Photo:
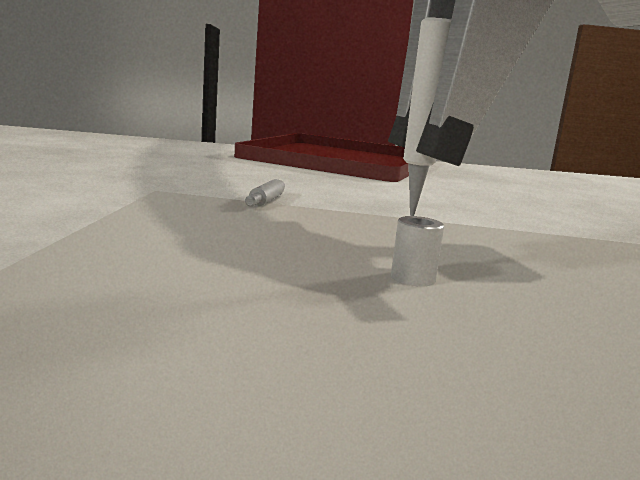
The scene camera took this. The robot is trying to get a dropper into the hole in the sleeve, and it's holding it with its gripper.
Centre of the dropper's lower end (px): [412, 215]
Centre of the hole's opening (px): [421, 221]
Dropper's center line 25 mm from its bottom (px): [421, 144]
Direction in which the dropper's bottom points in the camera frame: [-0.09, 0.96, 0.27]
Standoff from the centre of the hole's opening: 1.1 mm
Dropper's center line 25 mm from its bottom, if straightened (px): [421, 144]
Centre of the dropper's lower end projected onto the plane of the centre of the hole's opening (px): [411, 218]
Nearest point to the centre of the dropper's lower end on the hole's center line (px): [421, 218]
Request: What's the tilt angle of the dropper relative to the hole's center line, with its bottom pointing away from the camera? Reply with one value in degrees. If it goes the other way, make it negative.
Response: 0
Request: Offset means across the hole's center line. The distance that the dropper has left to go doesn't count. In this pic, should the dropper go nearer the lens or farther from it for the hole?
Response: Nearer
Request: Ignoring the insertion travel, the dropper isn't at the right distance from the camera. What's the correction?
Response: Bring it closer to the camera.
